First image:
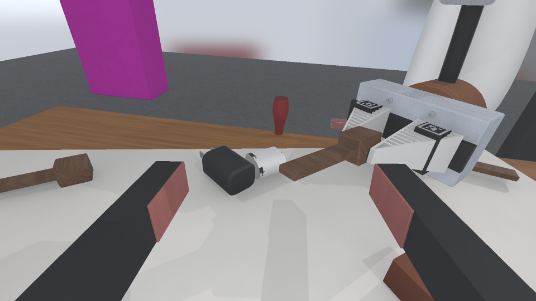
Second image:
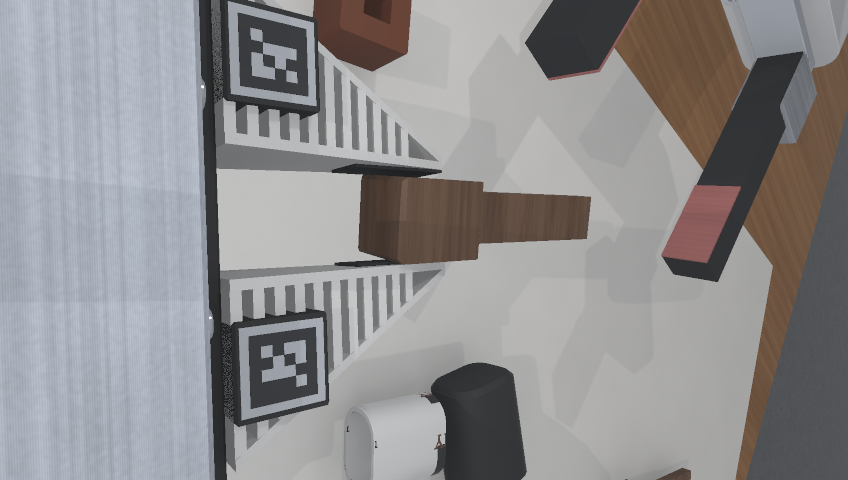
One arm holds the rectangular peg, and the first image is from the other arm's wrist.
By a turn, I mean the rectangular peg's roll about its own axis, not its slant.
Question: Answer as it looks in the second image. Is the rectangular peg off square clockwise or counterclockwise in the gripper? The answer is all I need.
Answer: clockwise
